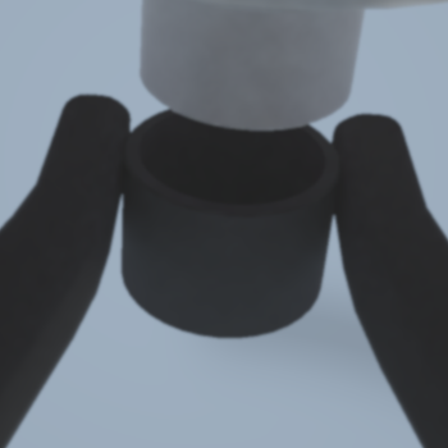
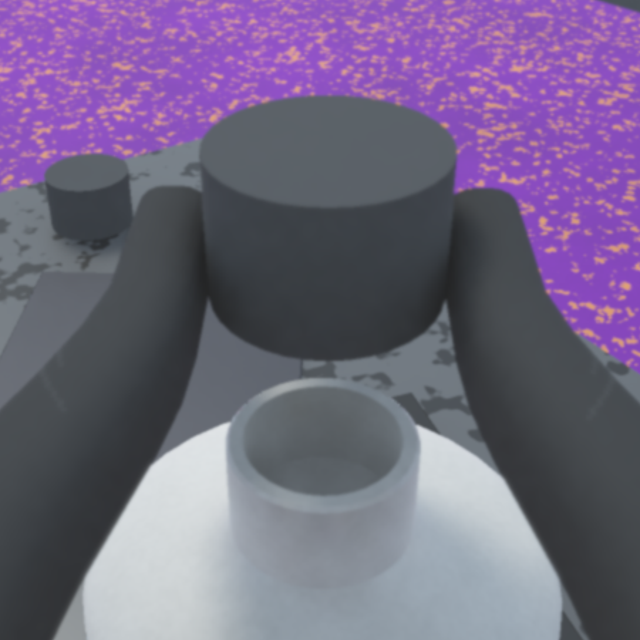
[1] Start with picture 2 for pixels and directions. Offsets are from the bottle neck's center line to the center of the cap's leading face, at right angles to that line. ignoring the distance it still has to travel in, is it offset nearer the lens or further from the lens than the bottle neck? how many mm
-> further from the lens, 7.6 mm
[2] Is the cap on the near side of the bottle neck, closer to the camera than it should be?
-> No
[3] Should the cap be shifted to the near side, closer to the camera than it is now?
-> Yes
